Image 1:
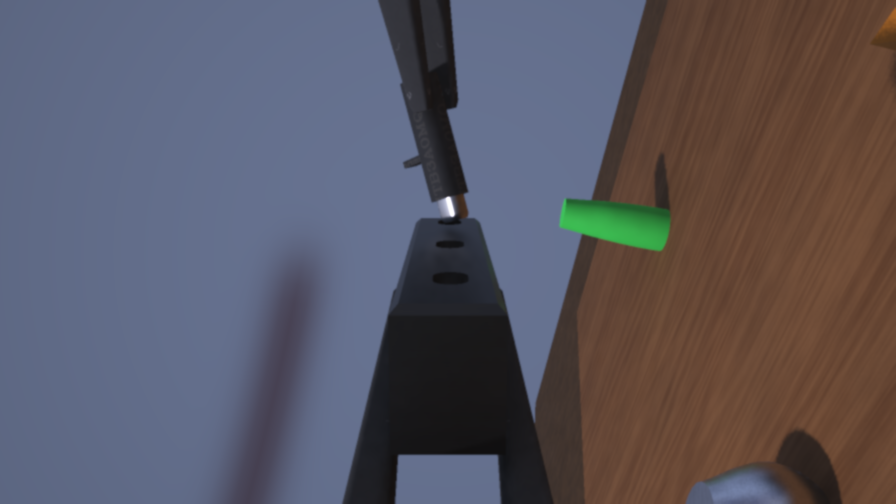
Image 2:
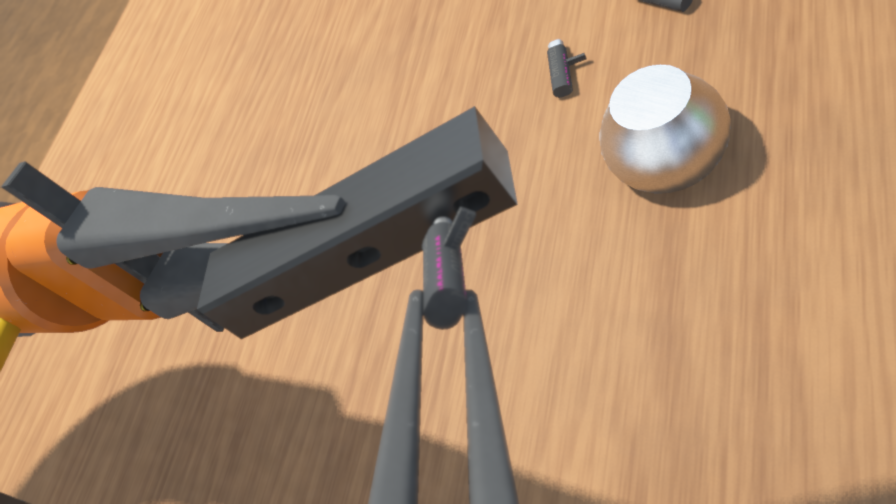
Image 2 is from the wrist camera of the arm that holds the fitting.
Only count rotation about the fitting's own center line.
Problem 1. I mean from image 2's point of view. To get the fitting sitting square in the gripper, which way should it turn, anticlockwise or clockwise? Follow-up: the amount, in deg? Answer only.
23° anticlockwise
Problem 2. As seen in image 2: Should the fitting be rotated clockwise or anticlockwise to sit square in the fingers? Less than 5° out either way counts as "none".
anticlockwise
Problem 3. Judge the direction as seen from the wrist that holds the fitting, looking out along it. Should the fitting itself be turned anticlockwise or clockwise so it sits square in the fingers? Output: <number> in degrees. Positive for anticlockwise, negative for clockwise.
23
